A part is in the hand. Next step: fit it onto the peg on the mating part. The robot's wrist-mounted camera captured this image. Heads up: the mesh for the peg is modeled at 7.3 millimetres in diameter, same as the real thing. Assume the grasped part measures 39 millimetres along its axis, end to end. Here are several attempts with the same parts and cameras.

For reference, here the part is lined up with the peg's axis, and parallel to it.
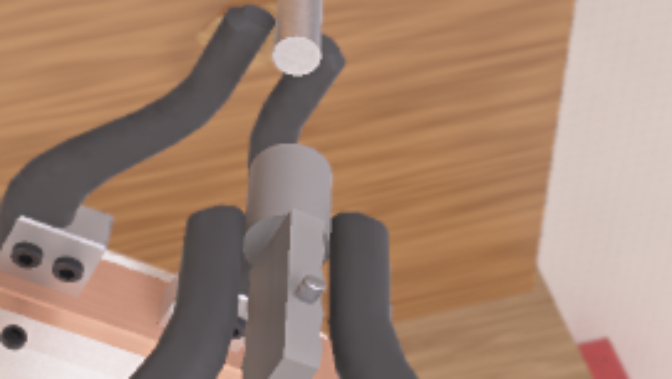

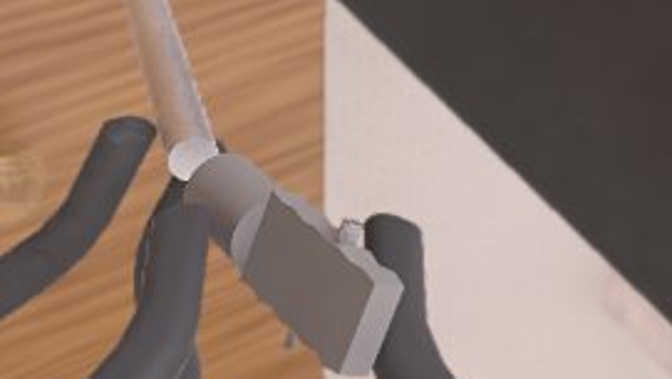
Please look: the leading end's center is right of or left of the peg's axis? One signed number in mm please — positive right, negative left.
2.1

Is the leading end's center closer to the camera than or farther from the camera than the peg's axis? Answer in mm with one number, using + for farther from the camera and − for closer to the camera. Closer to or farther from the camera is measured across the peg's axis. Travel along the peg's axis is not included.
0.7

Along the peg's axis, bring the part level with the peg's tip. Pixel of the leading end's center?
(209, 158)

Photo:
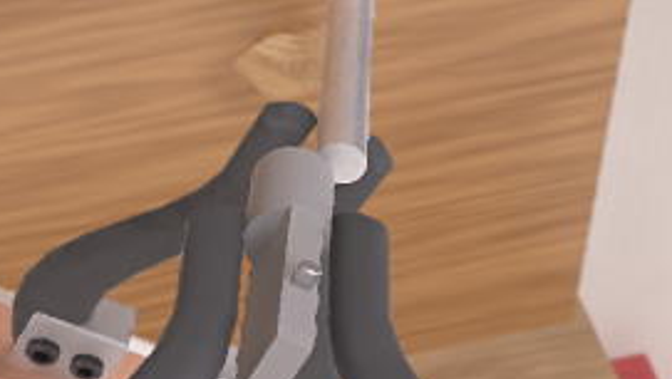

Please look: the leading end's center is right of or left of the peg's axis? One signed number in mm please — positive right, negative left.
-6.2

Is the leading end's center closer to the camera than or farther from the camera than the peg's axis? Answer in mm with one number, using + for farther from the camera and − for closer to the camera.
2.0

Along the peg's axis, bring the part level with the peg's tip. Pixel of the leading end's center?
(294, 171)

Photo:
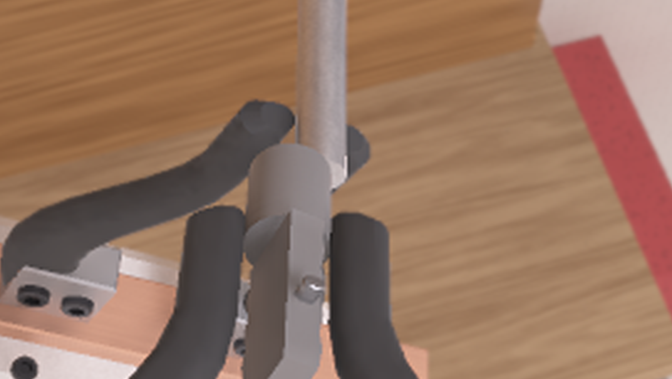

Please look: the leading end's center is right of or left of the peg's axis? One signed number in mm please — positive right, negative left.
-4.1

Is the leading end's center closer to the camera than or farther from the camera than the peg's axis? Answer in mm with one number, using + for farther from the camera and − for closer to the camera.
-2.9

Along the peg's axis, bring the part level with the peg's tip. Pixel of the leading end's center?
(290, 162)

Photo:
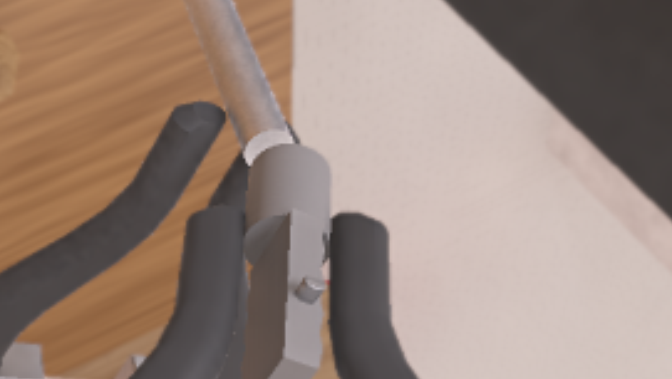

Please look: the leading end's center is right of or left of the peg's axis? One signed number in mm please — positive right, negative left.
1.4

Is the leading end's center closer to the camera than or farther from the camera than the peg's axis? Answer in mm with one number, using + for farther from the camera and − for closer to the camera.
-0.5

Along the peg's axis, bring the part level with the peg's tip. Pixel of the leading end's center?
(277, 144)

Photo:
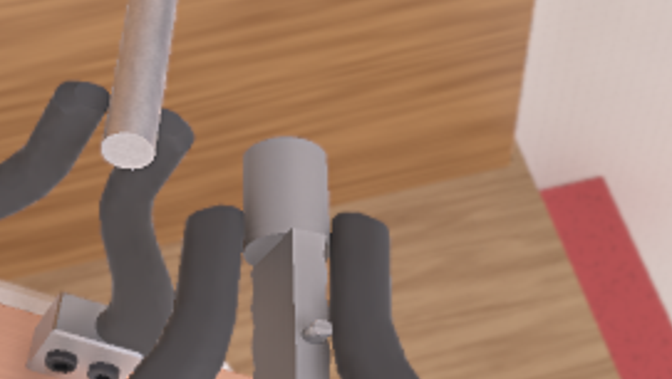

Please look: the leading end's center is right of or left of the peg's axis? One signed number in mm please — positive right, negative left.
21.1

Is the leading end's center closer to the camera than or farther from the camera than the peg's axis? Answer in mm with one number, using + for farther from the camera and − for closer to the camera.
-3.4

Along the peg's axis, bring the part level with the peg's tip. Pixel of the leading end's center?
(284, 151)

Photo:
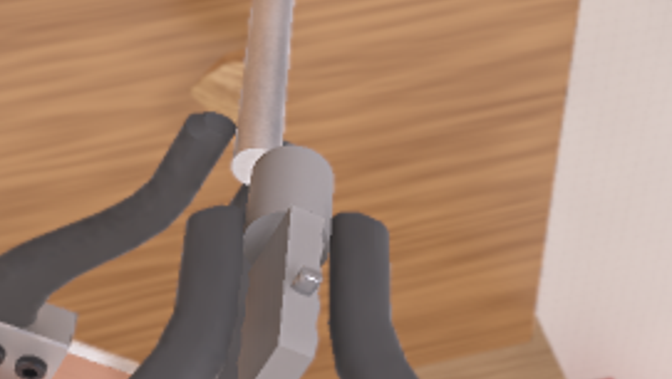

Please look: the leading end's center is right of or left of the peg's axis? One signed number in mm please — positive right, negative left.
5.3

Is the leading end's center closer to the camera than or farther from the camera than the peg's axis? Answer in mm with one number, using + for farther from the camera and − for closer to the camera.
-10.3

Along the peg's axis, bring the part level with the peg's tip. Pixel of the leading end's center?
(296, 115)

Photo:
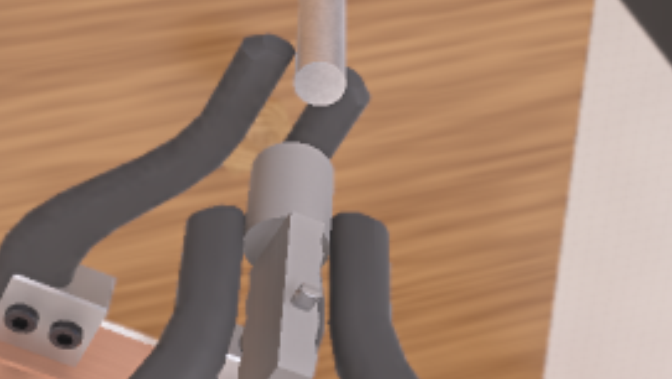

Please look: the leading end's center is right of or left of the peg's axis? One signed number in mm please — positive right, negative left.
-3.3

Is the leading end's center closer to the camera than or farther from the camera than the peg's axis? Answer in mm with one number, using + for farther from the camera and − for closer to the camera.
7.5

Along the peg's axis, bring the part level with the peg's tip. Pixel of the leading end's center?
(294, 127)
